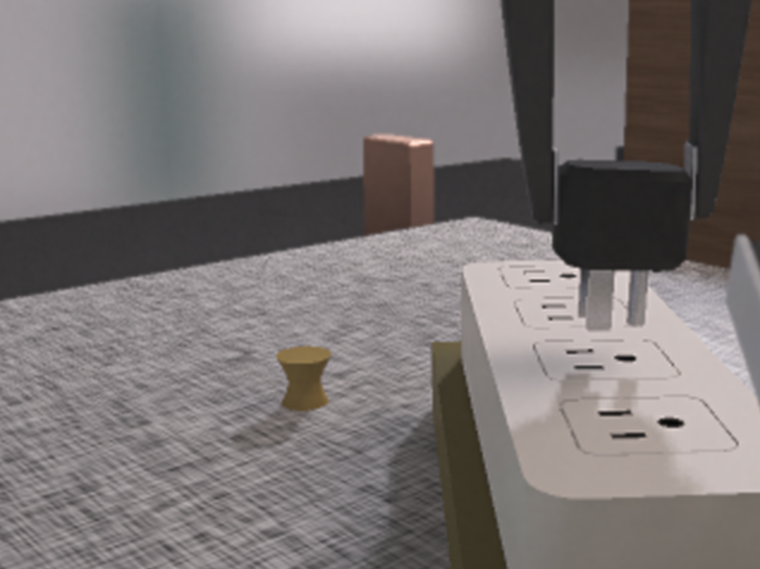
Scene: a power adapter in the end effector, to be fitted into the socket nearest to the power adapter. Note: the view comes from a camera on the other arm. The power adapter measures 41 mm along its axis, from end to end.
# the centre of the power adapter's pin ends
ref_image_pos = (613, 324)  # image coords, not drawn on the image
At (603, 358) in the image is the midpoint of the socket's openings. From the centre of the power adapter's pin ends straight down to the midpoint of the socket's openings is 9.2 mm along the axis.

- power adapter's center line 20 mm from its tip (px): (618, 248)
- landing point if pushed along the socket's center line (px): (611, 358)
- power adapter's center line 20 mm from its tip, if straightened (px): (615, 249)
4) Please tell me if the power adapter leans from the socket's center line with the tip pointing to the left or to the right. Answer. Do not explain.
left
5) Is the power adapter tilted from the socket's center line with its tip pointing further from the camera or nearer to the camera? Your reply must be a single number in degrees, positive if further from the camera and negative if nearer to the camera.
-2
